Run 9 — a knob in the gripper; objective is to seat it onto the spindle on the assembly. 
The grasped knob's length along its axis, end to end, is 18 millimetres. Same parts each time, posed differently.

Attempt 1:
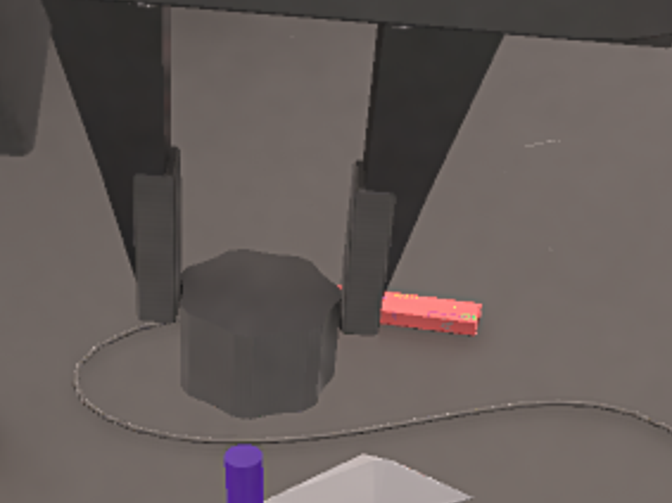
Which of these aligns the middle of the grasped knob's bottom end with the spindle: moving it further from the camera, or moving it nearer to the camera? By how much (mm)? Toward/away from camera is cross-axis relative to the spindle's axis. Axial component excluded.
1 mm further

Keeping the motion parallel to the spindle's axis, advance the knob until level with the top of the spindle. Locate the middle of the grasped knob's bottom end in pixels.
(258, 457)

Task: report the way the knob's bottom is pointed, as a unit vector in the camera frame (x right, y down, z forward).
[-0.09, 0.75, 0.66]

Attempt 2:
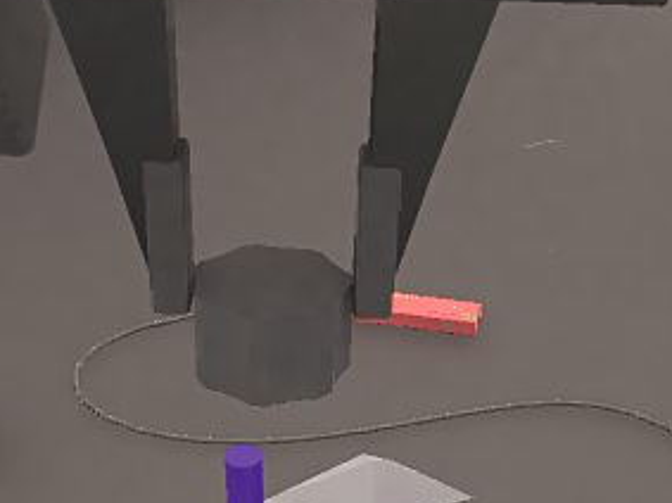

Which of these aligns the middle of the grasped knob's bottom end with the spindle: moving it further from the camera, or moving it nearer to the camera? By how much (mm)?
0 mm

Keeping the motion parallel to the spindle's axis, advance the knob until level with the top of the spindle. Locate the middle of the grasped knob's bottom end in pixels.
(273, 454)

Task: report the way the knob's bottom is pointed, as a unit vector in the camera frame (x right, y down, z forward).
[-0.04, 0.80, 0.60]

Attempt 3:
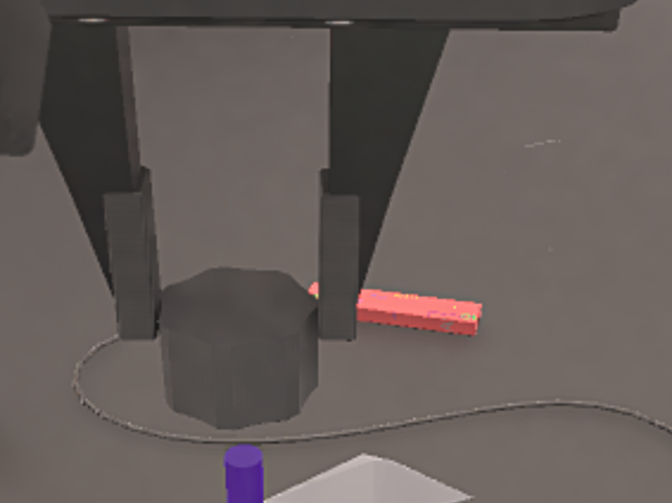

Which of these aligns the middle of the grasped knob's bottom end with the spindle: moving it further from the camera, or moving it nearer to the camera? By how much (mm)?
0 mm

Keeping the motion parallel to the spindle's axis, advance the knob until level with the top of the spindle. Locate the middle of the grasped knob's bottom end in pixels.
(243, 455)

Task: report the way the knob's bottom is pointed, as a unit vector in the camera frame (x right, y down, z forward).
[-0.02, 0.79, 0.62]
